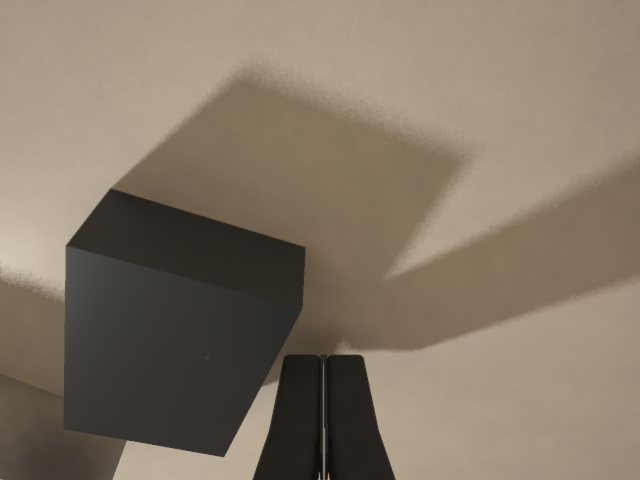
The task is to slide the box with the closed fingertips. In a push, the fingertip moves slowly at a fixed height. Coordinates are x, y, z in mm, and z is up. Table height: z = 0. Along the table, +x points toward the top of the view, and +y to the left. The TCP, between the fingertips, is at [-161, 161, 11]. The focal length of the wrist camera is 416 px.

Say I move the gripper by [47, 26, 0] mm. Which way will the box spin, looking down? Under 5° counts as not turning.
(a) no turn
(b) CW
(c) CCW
c
